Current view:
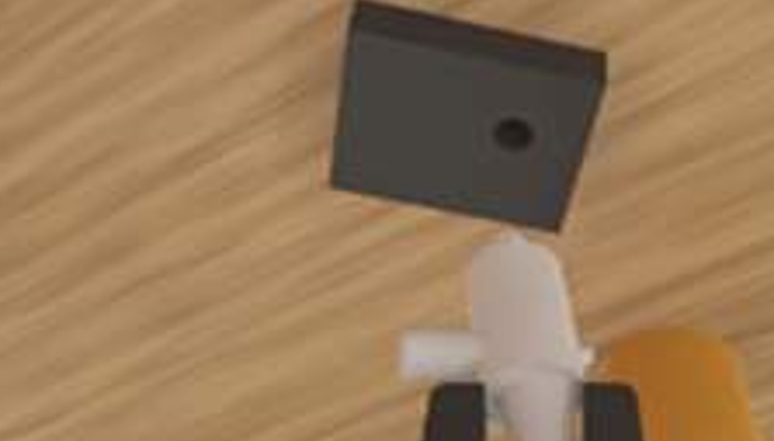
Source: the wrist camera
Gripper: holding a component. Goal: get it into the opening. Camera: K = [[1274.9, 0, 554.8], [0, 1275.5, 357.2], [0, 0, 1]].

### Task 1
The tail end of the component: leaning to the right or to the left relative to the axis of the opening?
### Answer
right
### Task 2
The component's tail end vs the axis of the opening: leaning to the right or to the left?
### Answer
right
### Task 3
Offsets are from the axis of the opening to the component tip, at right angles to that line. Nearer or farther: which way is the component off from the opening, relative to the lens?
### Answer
Nearer
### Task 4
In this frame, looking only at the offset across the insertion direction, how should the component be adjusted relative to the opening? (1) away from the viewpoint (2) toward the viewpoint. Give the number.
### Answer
1
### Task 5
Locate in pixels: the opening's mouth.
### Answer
x=513, y=135
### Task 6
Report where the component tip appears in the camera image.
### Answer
x=505, y=240
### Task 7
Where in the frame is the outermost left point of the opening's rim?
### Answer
x=492, y=132
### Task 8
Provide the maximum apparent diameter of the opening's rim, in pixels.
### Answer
41
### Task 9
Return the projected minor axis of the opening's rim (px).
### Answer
32
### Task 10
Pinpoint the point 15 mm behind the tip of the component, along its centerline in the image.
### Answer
x=522, y=328
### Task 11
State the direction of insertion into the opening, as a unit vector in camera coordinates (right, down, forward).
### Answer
[0.05, -0.75, 0.66]
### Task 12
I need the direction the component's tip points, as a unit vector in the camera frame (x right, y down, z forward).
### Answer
[-0.15, -0.75, 0.65]
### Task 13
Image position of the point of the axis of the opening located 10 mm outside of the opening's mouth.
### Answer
x=507, y=182
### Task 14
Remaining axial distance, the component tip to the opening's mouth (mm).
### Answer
24.8 mm
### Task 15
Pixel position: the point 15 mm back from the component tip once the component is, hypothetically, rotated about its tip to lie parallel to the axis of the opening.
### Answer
x=495, y=328
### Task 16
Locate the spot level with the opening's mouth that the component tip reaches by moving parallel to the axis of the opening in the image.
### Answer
x=520, y=116
